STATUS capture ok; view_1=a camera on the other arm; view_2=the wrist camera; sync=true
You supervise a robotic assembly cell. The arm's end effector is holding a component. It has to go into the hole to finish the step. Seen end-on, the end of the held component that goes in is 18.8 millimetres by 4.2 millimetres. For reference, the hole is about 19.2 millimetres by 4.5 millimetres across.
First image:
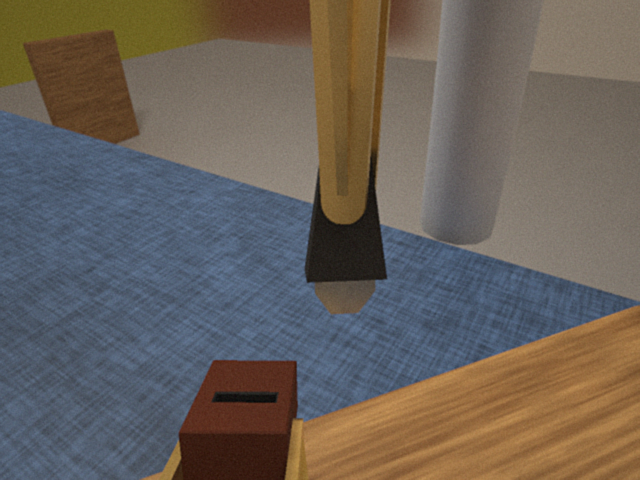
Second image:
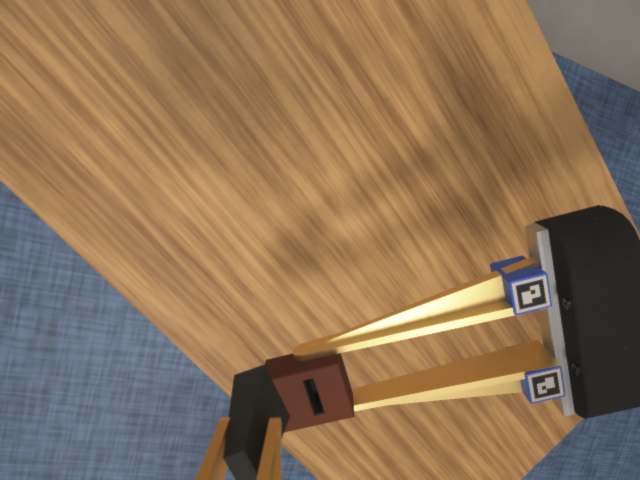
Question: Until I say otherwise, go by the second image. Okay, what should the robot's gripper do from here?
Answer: Twist the component 7° clockwise, as seen from its back end. Move the component 21 mm to the right and 24 mm away from the viewer. Then push it straight in.

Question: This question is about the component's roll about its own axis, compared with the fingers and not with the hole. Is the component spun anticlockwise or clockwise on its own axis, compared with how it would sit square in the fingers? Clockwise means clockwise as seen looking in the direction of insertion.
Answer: anticlockwise

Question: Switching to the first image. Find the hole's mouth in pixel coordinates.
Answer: [245, 397]

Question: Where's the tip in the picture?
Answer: [344, 312]

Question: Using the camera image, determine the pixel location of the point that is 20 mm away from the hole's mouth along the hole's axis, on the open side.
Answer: [241, 339]

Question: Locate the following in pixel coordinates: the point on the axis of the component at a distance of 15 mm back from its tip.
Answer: [344, 267]

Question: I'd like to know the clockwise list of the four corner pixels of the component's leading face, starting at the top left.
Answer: [330, 311], [357, 310], [358, 313], [330, 314]

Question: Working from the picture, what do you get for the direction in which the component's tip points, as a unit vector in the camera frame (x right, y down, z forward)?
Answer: [0.01, 0.96, 0.26]

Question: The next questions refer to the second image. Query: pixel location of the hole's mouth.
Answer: [313, 397]

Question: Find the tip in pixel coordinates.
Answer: [267, 376]

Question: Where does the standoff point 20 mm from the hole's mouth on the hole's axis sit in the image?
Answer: [312, 426]

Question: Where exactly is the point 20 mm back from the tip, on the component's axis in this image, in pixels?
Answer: [259, 408]

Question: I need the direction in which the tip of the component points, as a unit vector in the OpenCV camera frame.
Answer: [0.03, -0.28, 0.96]

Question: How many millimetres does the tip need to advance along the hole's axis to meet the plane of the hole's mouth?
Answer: 24 mm

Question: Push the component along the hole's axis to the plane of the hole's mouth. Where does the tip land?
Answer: [274, 345]

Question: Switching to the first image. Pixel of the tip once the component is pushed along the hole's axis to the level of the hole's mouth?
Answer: [343, 379]

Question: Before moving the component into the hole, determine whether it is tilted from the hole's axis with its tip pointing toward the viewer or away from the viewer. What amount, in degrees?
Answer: 0°
